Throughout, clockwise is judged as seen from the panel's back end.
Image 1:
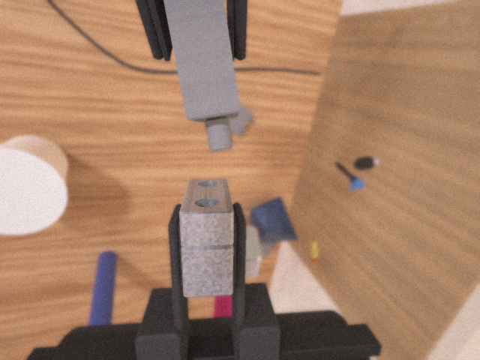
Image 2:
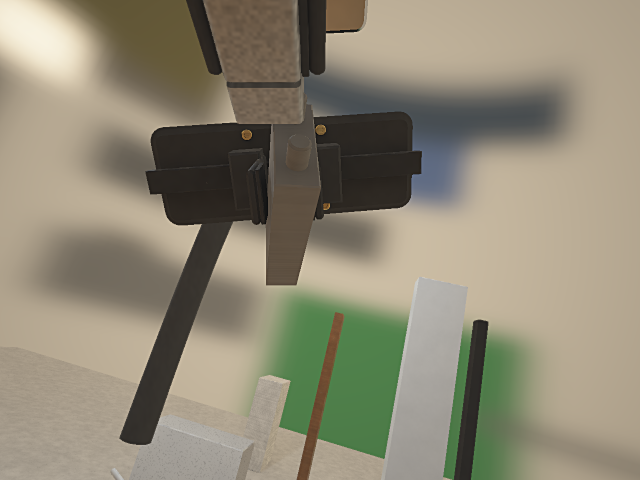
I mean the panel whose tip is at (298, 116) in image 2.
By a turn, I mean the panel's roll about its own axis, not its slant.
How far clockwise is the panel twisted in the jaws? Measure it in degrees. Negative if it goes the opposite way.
-1
